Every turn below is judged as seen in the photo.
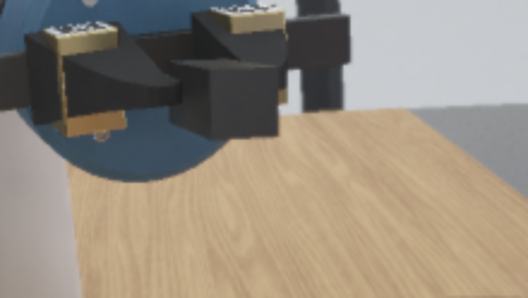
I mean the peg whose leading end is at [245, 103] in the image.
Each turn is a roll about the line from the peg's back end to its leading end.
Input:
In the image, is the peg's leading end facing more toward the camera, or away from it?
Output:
toward
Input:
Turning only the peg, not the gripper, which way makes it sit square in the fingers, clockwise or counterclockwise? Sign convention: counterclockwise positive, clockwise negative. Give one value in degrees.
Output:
4.4
